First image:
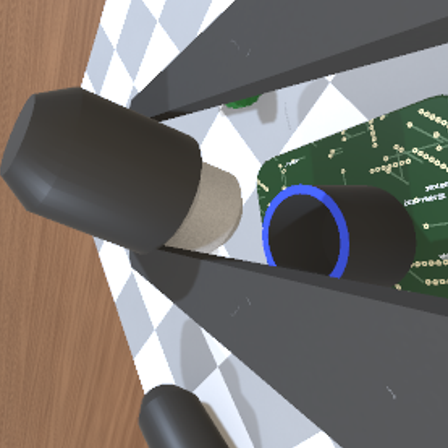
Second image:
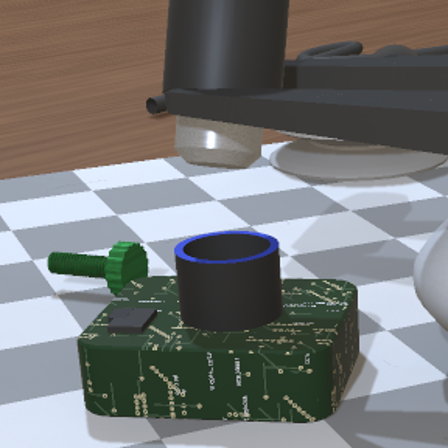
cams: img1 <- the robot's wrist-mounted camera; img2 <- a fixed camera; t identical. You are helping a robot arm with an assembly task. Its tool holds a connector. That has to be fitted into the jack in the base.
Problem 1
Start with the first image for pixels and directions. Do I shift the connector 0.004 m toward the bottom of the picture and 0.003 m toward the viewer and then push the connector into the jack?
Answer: No. Swing the connector's back end 21° toward the bottom of the picture, pivoting on its tip. Then make that move, and push it straight in.
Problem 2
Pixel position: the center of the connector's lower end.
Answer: (219, 218)
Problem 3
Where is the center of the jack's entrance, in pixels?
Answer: (301, 239)
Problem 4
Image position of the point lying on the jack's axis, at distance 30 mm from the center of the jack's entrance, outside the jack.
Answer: (165, 242)
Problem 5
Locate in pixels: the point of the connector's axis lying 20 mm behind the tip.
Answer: (133, 183)
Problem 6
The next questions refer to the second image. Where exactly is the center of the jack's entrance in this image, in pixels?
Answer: (226, 246)
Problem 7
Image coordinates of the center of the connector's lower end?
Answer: (216, 165)
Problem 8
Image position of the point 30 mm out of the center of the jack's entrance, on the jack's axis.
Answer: (215, 105)
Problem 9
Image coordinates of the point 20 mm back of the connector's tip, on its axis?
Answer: (224, 69)
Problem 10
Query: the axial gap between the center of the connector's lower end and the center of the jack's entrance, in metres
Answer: 0.016 m
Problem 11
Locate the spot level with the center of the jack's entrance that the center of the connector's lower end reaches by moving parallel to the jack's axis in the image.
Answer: (222, 239)
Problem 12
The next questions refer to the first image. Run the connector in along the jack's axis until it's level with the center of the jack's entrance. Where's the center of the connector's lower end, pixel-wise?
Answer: (289, 217)
